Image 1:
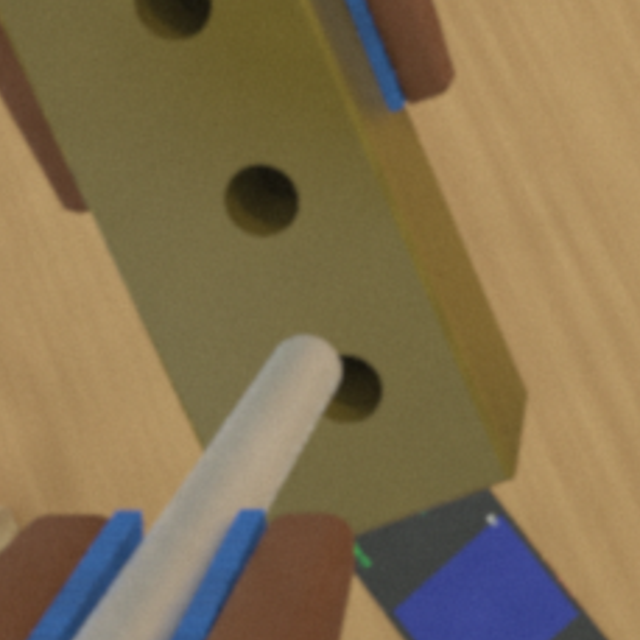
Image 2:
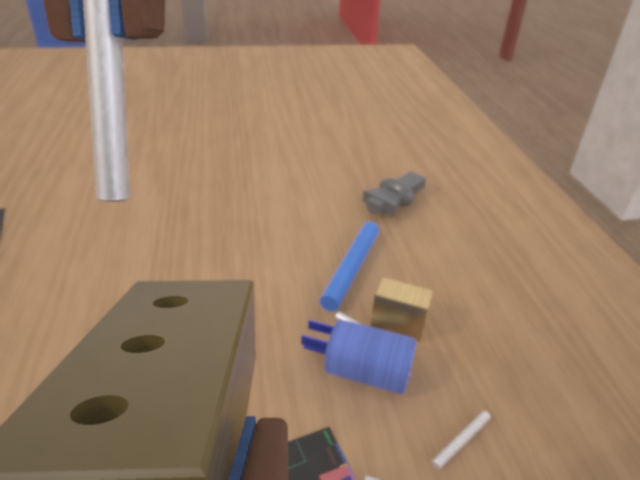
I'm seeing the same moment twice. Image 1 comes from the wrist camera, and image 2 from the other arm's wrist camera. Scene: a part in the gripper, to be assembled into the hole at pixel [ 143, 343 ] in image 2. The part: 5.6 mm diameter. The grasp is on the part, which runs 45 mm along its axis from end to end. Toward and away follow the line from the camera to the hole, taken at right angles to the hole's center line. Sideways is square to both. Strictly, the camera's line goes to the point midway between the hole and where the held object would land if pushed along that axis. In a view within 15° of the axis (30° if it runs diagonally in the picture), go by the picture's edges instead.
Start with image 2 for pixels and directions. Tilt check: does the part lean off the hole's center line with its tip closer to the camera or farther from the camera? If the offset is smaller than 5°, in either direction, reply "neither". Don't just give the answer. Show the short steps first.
If it were straight, the part would be seen about 81° from end-on
It's seen about 80° from end-on
Its rear end leans 81 - 80 = 1° closer to the camera, so its tip points farther from the camera
So: neither
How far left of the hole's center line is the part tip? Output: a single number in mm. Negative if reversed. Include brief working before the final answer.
Tip at [113, 199], hole at [143, 343]
Gap along the axis ≈ 22.9 mm
Pushed straight in, it lands at [124, 322]
Its miss has a component of 16.4 px left
Scale that way ≈ 6.05 px/mm
Offset = 16.4 / 6.05 = 2.7 mm
So: 2.7
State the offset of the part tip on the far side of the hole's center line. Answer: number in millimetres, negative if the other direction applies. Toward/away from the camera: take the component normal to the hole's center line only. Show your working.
Image 2: tip at [113, 199], hole at [143, 343]
Image 1: tip at [307, 366], hole at [261, 200]
Let g be the gap along the axis, d the offset away from image 2's camera, and s the offset to the right in image 2
s ≈ -2.7 mm
In image 2 it looks 25.3 mm out along the axis: 0.92 g + 0.4 d + 0.01 s = 25.3
In image 1 it looks 11.1 mm across the axis (right is positive): 0.98 d - 0.18 s = 11.1
Solving: g = 22.8 mm, d = 10.8 mm
So: 10.8
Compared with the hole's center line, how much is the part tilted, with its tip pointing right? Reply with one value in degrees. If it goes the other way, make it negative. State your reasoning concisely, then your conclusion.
Tip at [113, 199]
30 mm back along its center line: [102, 15]
If it were straight, that would be at [97, 15]
The difference has a component of 5.9 px right
At about 6.73 px/mm, that's 5.9 / 6.73 = 0.9 mm
Its rear end leans asin(0.9 / 30) = 2° that way, so its tip points left
So: -2
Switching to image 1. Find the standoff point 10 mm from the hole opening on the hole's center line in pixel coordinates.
[233, 234]
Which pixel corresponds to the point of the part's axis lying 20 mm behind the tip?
[230, 488]
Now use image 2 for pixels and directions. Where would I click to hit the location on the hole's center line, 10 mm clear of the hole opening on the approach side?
[138, 287]
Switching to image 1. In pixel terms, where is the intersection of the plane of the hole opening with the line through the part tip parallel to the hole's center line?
[359, 268]
